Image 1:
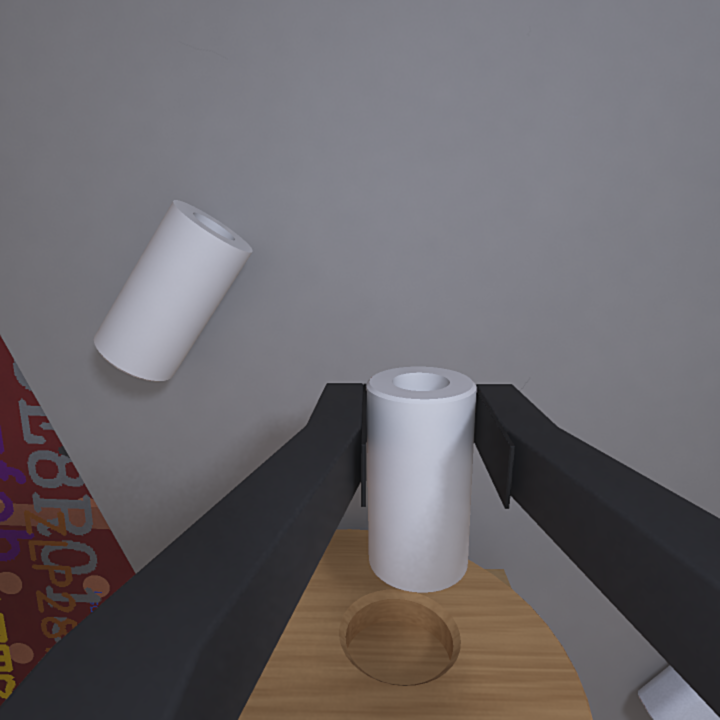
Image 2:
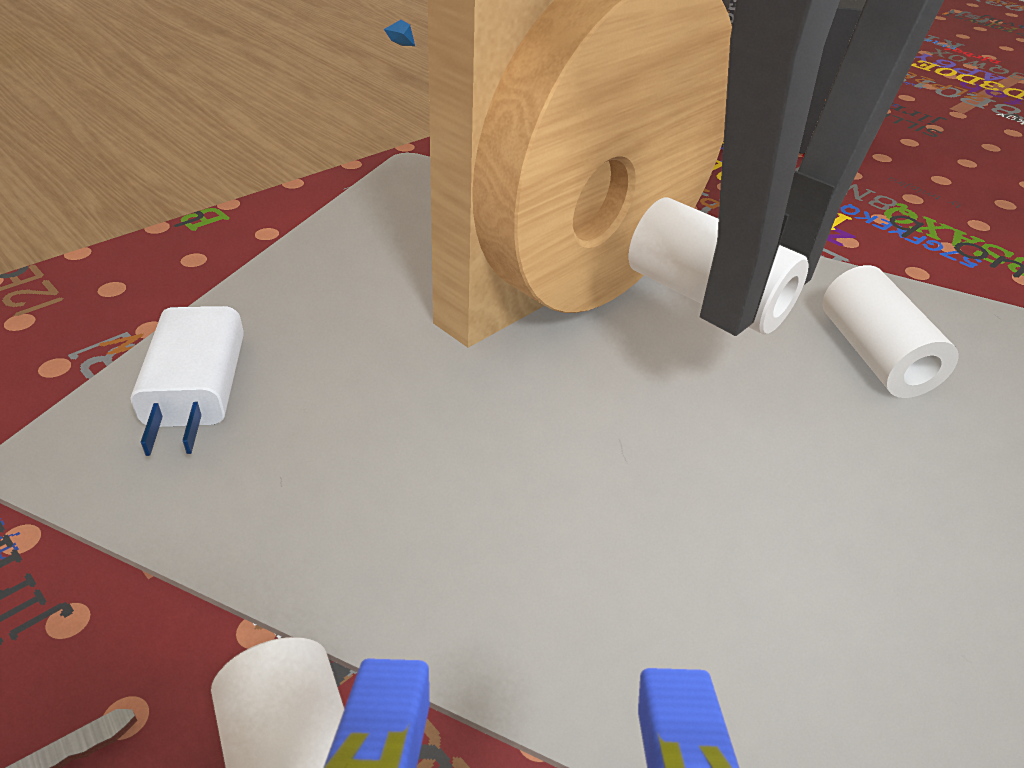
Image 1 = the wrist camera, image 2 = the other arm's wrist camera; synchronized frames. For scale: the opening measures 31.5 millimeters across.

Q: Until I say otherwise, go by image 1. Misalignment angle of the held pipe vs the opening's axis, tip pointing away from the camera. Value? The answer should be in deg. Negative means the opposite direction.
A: 1
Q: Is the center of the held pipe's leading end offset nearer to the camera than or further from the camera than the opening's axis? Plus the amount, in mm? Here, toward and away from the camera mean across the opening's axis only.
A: 0.9 mm further
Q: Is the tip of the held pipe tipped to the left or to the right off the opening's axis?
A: right
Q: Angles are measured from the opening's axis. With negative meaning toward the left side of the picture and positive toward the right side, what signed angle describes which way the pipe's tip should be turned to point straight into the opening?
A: -2°
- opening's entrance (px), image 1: (399, 632)
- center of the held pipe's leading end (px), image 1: (417, 557)
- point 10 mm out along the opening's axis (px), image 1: (401, 603)
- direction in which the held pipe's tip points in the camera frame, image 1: [0.02, 0.96, 0.28]
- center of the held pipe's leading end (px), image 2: (652, 235)
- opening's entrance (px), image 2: (605, 203)
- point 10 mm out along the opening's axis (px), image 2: (625, 213)
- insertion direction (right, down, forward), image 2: [-0.70, -0.50, 0.51]
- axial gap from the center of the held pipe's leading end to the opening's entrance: 25.4 mm
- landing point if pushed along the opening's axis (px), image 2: (597, 207)
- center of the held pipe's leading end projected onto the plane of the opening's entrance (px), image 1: (413, 631)
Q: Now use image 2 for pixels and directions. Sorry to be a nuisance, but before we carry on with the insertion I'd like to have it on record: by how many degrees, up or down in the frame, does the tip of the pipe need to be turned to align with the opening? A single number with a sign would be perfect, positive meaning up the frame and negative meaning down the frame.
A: +2°
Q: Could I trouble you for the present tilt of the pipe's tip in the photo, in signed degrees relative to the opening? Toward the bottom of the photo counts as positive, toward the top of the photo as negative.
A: +2°
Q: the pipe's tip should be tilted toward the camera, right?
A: no
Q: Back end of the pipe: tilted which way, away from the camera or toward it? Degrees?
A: Away from the camera, 2°
